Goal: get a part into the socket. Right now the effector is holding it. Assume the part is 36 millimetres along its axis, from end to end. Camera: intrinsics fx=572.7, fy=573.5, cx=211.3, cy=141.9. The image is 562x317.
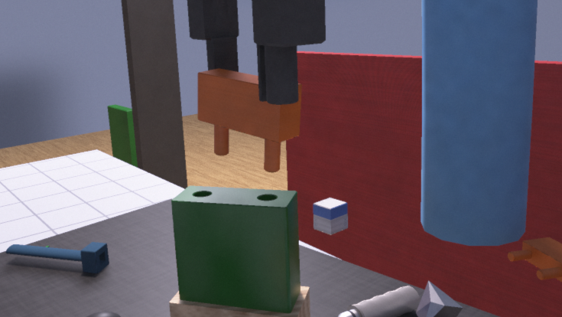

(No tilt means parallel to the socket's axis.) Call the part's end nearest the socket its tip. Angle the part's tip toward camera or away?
toward

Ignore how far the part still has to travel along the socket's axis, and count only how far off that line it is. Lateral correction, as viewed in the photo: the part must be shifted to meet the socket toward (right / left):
Left

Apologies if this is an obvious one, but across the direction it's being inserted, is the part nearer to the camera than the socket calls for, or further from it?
further

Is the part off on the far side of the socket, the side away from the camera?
Yes

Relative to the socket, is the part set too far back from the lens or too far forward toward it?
Too far back from the lens, 7.3 mm.

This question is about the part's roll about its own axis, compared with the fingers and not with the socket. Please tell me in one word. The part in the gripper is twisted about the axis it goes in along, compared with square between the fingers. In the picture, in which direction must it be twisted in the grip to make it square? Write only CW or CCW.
CW

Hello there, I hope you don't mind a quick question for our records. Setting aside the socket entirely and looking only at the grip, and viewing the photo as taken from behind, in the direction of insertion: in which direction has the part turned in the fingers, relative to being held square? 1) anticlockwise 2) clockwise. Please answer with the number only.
1

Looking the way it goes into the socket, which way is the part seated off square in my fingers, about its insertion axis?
Counterclockwise

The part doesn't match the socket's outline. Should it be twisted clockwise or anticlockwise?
anticlockwise

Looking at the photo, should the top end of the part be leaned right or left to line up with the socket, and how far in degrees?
Left, 3.9°

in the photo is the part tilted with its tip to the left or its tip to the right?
left
